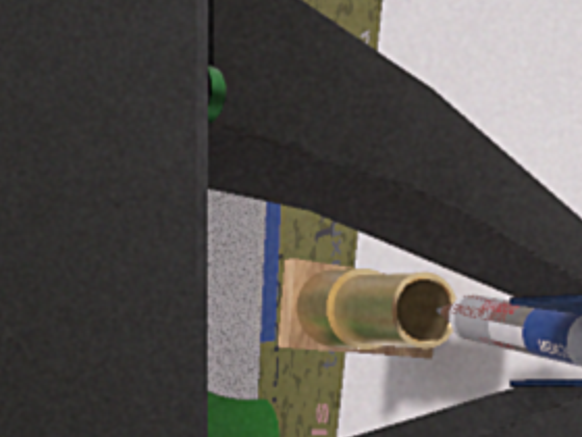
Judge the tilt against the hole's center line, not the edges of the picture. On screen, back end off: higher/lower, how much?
Lower, 5.1°

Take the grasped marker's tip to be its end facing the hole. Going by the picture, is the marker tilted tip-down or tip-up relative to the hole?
tip-up

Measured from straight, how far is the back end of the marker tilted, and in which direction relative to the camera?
3.4°, toward the camera

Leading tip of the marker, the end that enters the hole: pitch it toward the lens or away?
Toward the lens

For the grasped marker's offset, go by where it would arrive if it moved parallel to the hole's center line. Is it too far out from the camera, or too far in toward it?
Too far out from the camera, 1.4 mm.
